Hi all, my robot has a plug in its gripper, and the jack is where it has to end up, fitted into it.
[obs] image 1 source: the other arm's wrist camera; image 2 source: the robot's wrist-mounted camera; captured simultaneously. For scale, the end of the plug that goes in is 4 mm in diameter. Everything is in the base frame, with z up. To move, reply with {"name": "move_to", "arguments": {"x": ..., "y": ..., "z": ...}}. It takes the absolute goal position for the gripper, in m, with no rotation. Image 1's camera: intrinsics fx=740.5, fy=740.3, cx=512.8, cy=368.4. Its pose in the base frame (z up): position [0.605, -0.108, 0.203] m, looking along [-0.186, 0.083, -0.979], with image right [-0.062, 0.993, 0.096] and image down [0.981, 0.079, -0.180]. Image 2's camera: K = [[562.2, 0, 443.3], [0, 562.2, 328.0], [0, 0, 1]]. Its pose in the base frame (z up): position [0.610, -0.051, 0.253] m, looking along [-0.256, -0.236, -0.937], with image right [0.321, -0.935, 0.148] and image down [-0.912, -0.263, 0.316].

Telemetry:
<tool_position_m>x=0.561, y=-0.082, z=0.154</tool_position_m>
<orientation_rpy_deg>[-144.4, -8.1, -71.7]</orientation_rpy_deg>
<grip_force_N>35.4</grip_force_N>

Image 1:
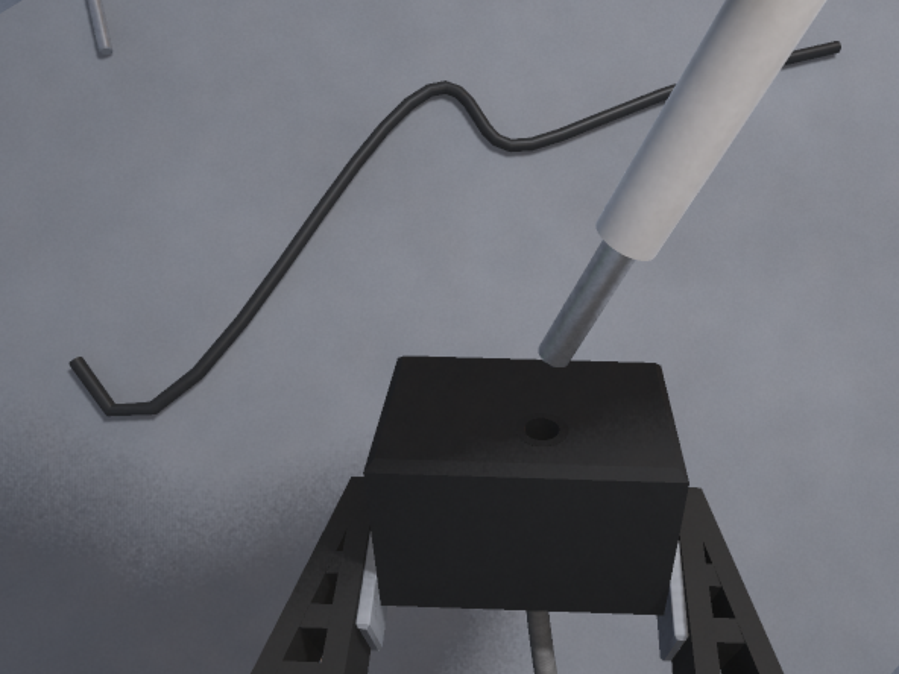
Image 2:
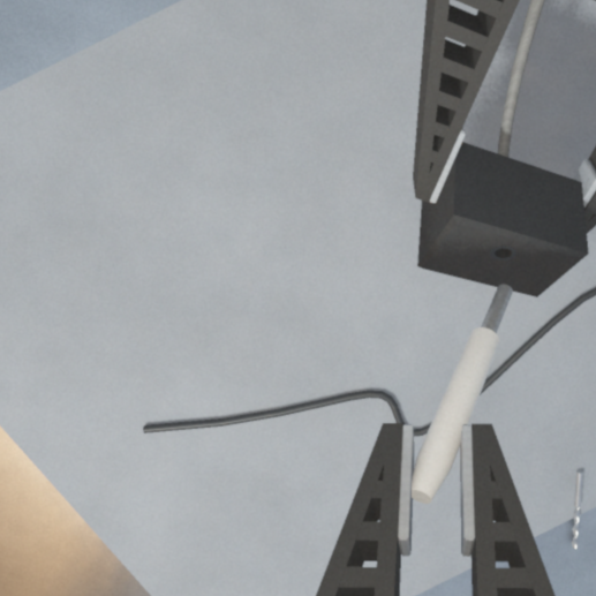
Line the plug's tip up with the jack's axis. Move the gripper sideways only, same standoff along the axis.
{"name": "move_to", "arguments": {"x": 0.559, "y": -0.083, "z": 0.152}}
